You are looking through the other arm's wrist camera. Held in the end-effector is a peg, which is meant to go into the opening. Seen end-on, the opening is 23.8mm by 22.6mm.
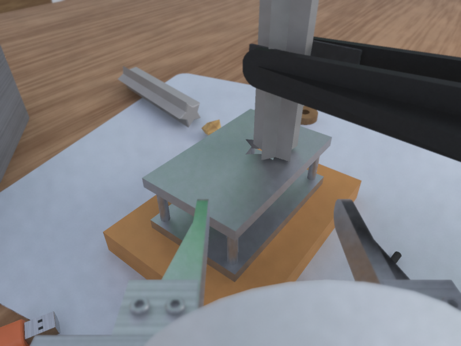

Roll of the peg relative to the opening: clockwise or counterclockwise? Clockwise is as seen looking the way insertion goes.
counterclockwise

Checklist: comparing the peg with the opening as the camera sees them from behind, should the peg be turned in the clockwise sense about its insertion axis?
Yes

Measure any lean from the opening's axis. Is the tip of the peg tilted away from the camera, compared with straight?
Yes

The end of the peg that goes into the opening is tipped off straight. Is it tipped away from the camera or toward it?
away

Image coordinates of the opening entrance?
(264, 146)

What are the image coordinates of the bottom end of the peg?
(275, 150)

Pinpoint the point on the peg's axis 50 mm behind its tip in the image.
(284, 56)

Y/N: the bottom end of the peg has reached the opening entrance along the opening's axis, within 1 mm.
yes

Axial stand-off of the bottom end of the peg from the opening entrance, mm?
1 mm

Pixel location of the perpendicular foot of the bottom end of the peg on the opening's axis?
(264, 145)

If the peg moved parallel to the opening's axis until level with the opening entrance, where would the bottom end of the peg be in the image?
(275, 151)

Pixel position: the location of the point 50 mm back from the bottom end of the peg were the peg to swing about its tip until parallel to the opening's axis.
(284, 54)
